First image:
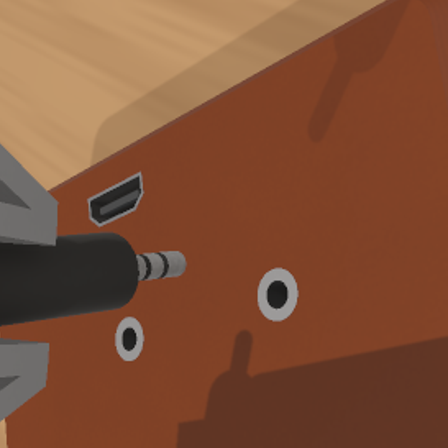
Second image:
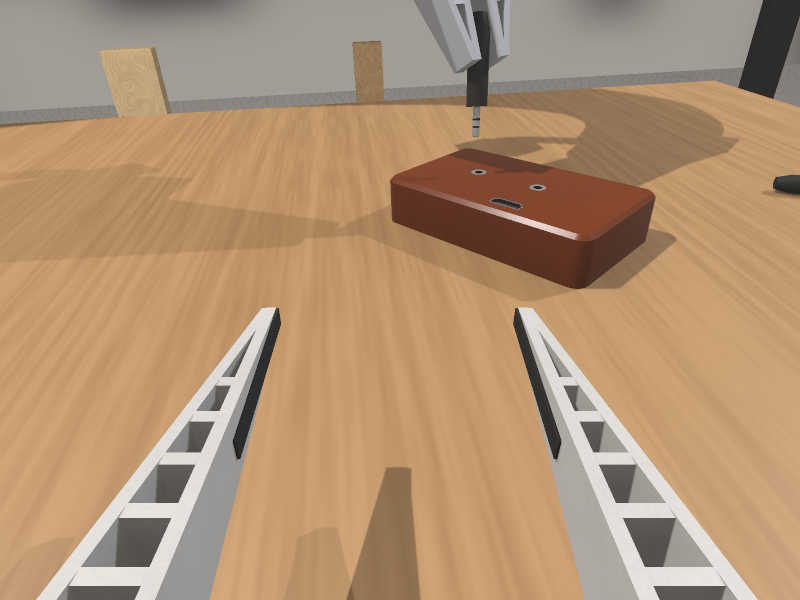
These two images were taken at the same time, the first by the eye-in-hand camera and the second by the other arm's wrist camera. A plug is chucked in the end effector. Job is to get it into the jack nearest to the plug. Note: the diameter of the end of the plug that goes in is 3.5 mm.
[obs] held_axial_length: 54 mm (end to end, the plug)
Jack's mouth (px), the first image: (277, 294)
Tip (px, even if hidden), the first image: (178, 263)
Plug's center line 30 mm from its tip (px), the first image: (17, 281)
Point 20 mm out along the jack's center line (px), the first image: (170, 286)
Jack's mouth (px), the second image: (478, 172)
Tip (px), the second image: (475, 136)
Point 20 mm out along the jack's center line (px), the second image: (480, 132)
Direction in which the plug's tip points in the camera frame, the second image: [0.01, 0.94, 0.33]
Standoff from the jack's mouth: 18.5 mm
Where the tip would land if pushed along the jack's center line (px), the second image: (474, 173)
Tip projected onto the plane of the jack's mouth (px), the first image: (276, 271)

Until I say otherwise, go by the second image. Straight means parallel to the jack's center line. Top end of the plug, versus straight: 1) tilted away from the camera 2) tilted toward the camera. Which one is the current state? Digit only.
1

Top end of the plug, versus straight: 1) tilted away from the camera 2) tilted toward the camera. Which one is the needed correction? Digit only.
2

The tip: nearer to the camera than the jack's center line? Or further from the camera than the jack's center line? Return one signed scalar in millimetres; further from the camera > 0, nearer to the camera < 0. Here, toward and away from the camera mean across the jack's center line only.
-2.3

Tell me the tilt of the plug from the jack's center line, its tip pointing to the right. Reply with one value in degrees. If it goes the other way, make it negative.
1
